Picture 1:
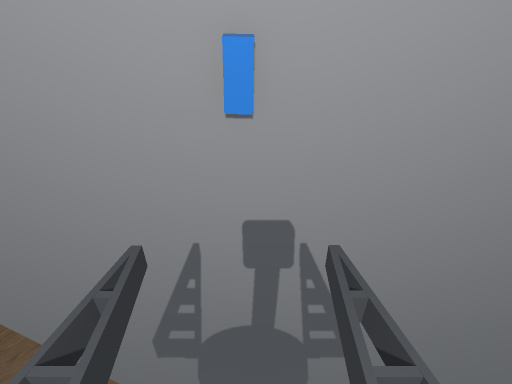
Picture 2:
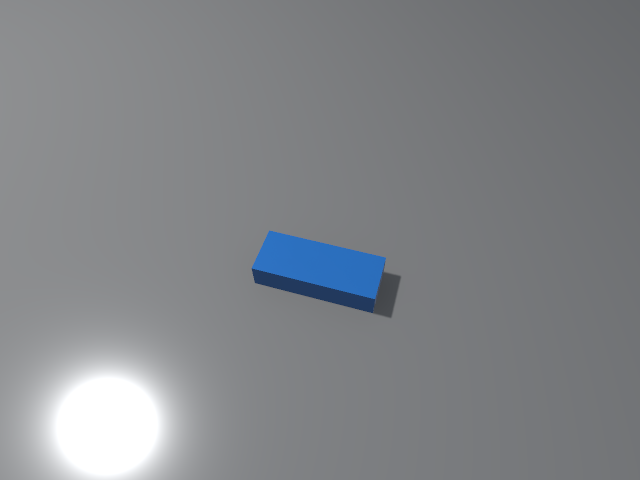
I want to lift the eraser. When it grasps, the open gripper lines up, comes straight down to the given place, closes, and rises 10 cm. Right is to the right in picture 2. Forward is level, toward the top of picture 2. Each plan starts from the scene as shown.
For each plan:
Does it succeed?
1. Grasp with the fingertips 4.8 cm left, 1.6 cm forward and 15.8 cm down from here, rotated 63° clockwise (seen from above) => No.
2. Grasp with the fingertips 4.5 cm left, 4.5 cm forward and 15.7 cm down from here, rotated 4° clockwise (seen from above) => No.
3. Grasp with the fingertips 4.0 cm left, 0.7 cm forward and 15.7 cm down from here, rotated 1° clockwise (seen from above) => Yes.
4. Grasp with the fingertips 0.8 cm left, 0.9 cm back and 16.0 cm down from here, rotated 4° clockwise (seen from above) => Yes.
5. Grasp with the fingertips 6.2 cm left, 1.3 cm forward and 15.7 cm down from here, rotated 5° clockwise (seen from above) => Yes.
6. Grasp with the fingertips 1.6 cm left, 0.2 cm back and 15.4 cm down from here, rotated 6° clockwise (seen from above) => Yes.
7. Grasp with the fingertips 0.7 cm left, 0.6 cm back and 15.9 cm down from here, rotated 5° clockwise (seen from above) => Yes.
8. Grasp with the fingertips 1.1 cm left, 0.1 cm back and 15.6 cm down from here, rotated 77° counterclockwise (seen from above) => No.
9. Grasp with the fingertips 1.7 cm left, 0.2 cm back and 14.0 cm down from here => No.
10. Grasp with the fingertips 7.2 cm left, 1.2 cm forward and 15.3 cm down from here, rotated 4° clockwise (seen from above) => No.
